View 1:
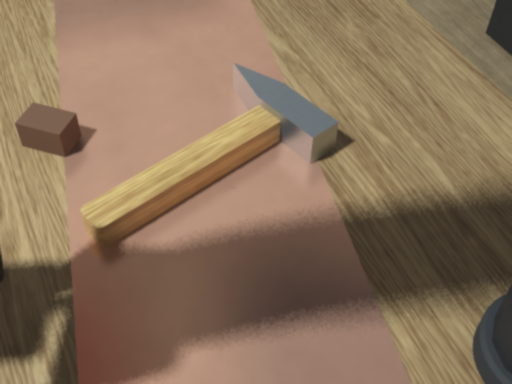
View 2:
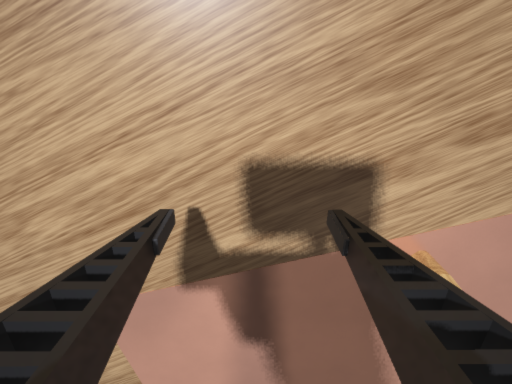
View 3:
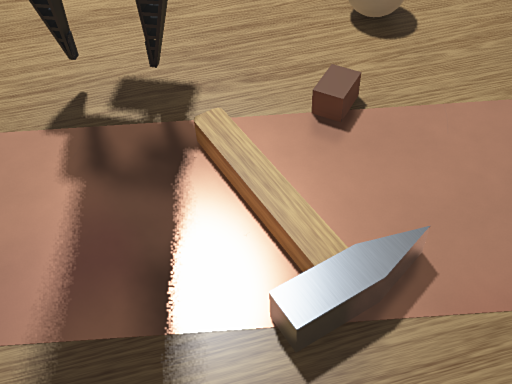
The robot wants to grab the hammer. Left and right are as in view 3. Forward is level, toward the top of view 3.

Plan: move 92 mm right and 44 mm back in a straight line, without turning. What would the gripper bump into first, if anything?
Nothing
